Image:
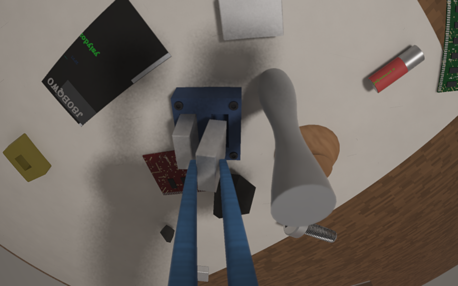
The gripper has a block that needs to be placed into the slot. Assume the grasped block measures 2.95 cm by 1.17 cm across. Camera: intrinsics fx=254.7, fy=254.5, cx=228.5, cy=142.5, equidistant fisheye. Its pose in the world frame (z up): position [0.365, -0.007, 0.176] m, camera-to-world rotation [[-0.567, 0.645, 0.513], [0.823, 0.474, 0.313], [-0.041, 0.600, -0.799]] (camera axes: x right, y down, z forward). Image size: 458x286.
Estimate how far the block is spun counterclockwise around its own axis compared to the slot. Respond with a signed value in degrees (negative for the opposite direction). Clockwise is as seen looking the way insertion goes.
-2
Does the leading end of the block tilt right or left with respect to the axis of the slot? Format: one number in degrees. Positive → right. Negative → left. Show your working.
Leading end at (217, 137)
30 mm back along its center line: (209, 164)
If it were straight, that would be at (214, 165)
The difference has a component of 5.1 px left
At about 1.61 px/mm, that's 5.1 / 1.61 = 3.2 mm
Its tail end leans asin(3.2 / 30) = 6° that way, so its leading end points right
So: 6
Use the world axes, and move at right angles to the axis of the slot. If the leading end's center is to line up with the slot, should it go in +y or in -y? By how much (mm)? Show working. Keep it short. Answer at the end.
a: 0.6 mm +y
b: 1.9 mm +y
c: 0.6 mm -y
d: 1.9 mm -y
Move right ≈ 1.2 mm, along [-0.46, 0.89, 0.00]
Move away from the camera ≈ 1.8 mm, along [0.89, 0.46, 0.00]
y: 1.2 × 0.89 + 1.8 × 0.46 = 1.9 mm
So: b
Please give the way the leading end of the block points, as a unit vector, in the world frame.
[-0.04, 0.10, -0.99]
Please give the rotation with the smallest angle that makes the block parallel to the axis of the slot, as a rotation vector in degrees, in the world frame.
[-6, -2, 0]
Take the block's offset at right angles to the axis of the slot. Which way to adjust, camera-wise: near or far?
Far.
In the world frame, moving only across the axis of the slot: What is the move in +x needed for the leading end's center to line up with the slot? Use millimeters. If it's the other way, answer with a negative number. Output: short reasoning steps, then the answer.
Move right ≈ 1.2 mm, along [-0.46, 0.89, 0.00]
Move away from the camera ≈ 1.8 mm, along [0.89, 0.46, 0.00]
x: 1.2 × -0.46 + 1.8 × 0.89 = 1.0 mm
So: 1.0
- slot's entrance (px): (220, 131)
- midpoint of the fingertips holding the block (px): (208, 161)
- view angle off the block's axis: 36°
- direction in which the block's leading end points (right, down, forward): [0.15, -0.58, 0.80]
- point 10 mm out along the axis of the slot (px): (219, 139)
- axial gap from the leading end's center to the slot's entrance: 10.4 mm
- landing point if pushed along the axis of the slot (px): (219, 129)
